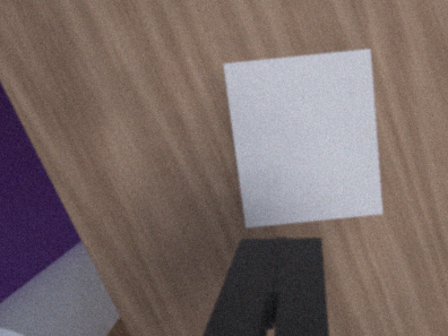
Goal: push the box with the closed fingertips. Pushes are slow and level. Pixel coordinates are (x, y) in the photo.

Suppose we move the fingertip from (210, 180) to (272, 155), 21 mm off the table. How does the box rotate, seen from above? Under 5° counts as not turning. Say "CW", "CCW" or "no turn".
no turn

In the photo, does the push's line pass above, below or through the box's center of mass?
Through it

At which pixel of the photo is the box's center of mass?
(306, 138)

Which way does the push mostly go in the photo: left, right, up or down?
right
